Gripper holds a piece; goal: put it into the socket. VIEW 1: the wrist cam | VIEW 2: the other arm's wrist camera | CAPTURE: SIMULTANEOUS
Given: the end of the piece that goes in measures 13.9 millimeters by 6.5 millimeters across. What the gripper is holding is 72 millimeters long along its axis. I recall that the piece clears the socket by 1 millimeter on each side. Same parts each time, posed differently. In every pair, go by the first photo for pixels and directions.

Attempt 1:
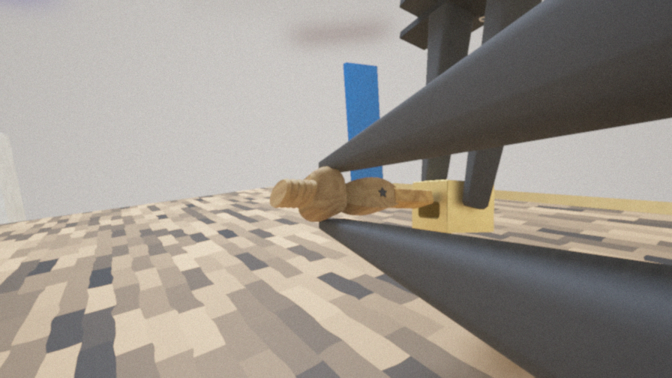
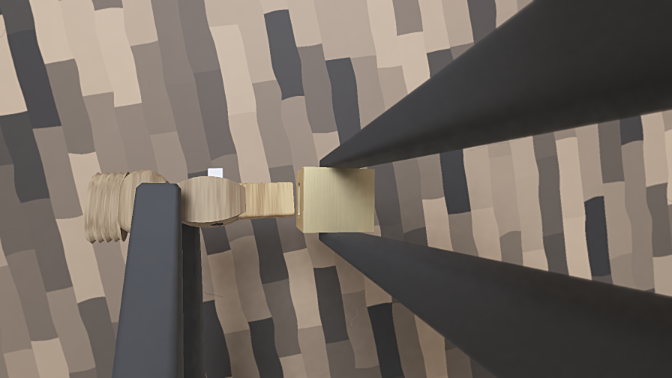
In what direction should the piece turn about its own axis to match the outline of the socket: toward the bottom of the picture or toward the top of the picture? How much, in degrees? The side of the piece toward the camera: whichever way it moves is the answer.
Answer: 14 degrees down
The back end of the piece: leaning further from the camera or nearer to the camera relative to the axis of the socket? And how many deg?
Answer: 3 degrees nearer

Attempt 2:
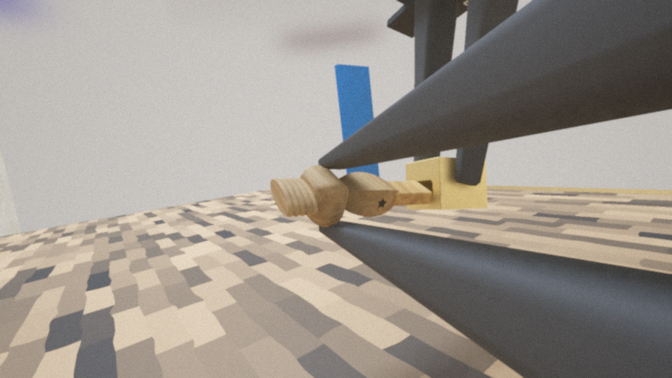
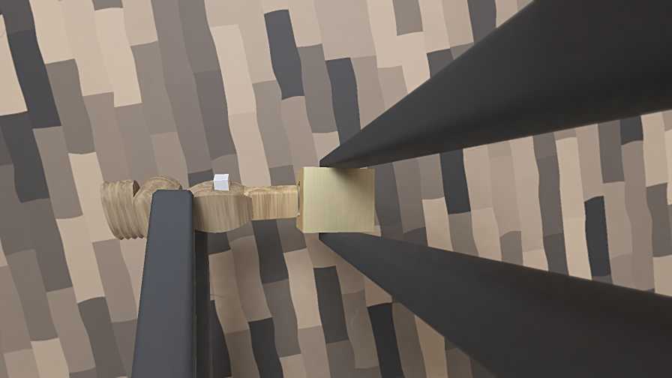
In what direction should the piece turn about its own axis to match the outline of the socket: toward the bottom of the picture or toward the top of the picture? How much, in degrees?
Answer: 30 degrees up
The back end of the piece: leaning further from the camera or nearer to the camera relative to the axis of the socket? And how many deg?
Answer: 4 degrees nearer
